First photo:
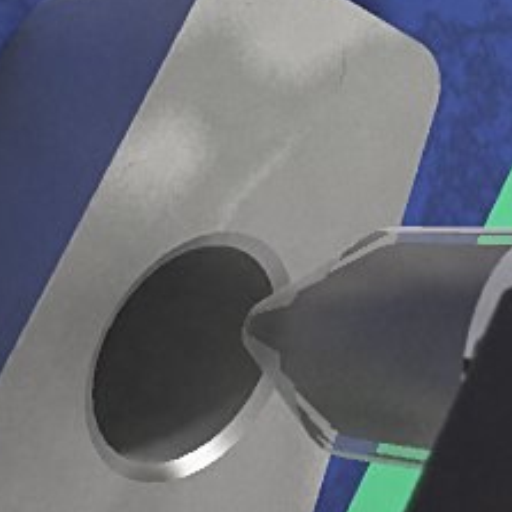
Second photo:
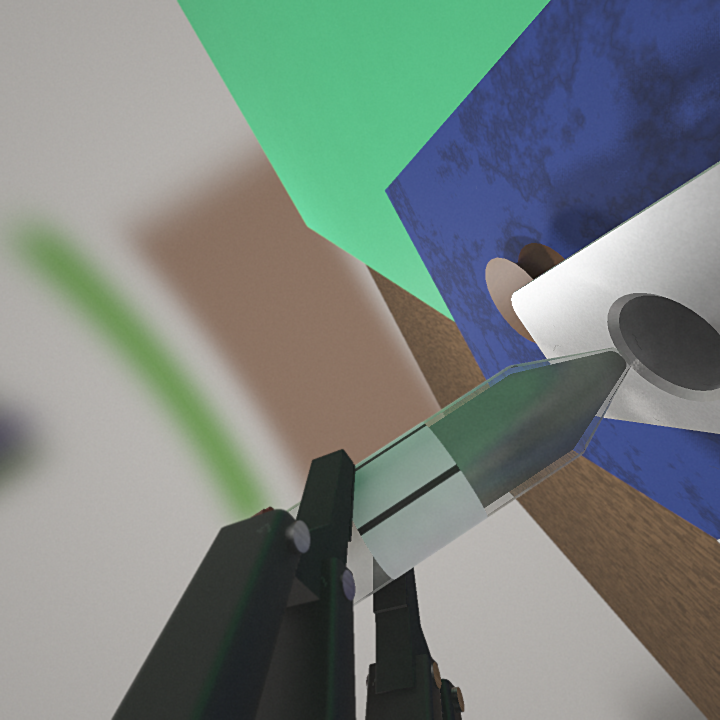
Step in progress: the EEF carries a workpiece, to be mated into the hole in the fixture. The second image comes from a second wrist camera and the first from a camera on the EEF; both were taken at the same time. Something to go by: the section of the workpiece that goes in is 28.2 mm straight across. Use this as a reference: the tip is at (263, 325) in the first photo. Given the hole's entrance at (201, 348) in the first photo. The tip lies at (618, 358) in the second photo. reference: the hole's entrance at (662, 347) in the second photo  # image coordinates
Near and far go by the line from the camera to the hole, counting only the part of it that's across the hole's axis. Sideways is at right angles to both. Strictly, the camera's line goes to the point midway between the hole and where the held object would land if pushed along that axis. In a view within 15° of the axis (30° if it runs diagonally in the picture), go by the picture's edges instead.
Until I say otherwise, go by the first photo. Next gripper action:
Move the workpiece 4 mm down in the image and 3 mm closer to the camera. Then guide it straight in.
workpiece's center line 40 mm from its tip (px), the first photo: (458, 341)
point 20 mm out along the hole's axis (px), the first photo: (290, 355)
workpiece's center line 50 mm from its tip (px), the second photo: (464, 460)
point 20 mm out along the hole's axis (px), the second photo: (598, 389)
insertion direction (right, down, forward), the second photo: [0.84, -0.54, 0.02]
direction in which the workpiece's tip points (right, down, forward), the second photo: [0.84, -0.54, 0.04]
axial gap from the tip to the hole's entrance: 9 mm
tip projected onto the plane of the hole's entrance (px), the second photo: (645, 341)
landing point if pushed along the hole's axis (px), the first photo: (226, 323)
